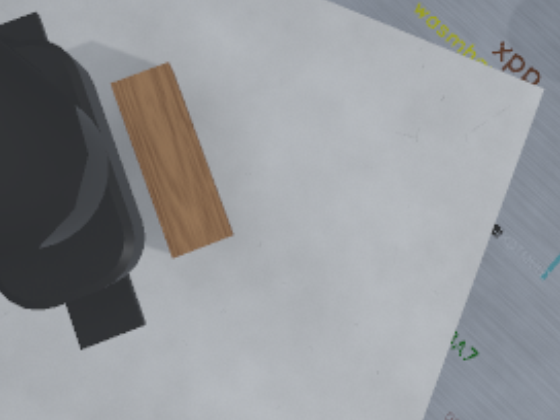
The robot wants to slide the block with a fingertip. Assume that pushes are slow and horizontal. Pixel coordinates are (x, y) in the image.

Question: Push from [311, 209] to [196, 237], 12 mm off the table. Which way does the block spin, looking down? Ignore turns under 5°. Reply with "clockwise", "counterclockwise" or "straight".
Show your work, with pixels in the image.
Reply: In the image, it goes mostly left.
The center of mass is at [173, 160].
The push's line passes below the center of mass.
Pushing left, below the center of mass, turns it clockwise.
Answer: clockwise
